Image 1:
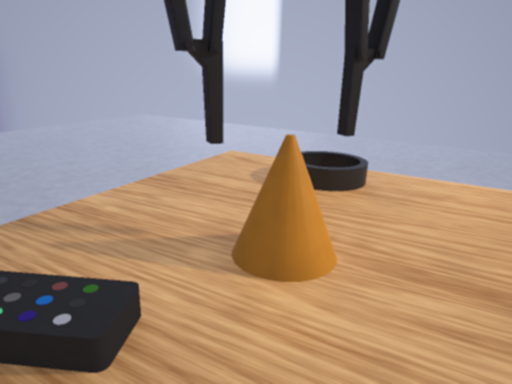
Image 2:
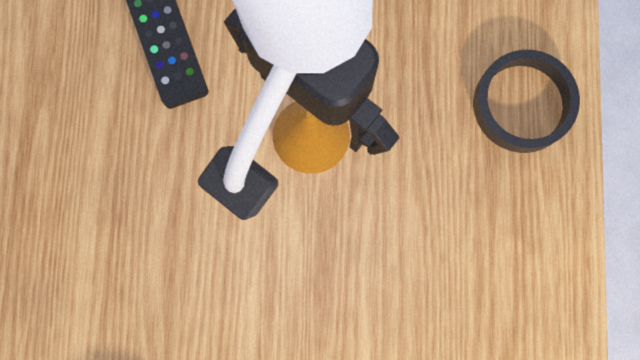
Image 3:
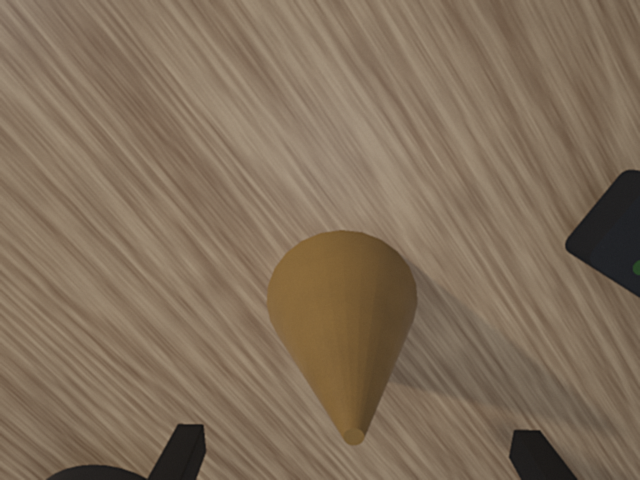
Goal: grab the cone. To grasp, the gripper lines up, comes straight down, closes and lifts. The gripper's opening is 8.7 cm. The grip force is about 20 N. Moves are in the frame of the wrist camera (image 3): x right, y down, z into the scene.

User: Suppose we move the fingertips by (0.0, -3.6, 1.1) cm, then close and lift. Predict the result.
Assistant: The fingers miss it, and close on air.

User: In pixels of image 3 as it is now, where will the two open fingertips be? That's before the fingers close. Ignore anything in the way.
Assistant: (215, 304) and (492, 308)

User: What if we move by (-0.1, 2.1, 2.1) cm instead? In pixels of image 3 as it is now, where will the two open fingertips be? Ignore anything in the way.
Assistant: (221, 469) and (477, 474)

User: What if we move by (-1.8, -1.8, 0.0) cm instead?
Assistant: (140, 375) and (445, 379)

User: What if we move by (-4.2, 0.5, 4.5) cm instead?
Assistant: (135, 392) and (351, 395)

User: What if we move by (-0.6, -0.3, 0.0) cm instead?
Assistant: (184, 429) and (489, 434)
